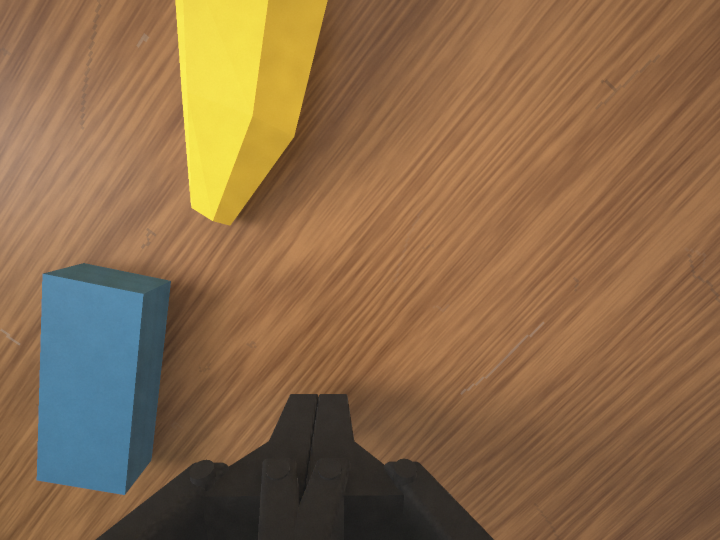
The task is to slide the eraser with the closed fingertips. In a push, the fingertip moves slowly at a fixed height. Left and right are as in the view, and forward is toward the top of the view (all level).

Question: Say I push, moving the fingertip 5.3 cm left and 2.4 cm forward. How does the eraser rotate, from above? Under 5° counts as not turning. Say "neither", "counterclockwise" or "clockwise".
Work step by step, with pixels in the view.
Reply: The push goes from (319, 419) to (118, 342).
In the view, it goes mostly left.
The center of mass is at (104, 379). Projected to the push's height, it's at (99, 383).
The push's line passes above the center of mass.
Pushing left, above the center of mass, turns it counterclockwise.
Answer: counterclockwise
